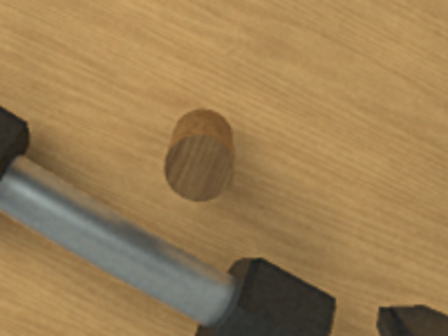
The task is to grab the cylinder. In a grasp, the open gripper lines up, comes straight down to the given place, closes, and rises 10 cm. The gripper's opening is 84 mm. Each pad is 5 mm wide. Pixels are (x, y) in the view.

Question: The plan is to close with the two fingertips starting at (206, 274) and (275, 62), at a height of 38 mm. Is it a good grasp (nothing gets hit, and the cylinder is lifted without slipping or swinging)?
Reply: No.
